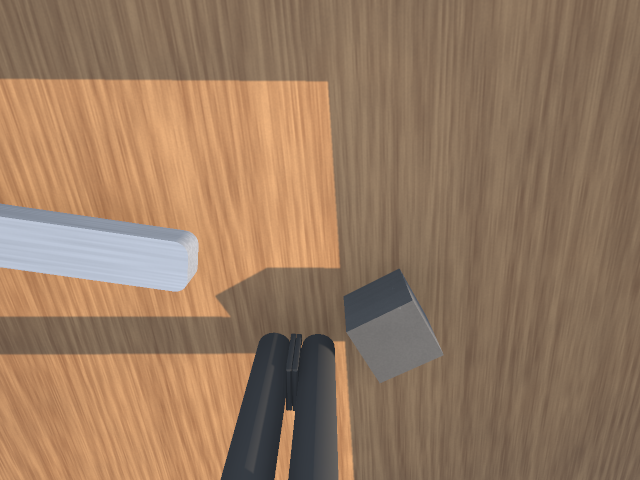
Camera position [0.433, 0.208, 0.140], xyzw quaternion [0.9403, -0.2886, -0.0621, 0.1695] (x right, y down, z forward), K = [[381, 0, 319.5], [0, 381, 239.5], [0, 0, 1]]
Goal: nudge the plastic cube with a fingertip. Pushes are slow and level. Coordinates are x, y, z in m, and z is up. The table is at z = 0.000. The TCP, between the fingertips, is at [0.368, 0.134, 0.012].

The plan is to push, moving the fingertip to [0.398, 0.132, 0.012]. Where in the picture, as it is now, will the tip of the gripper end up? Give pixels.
[362, 320]

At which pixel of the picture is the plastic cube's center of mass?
[390, 323]

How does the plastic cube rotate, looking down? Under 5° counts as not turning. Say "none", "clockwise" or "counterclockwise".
clockwise

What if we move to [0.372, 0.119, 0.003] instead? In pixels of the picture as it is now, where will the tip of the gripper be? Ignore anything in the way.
[325, 359]

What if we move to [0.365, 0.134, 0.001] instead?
[291, 340]
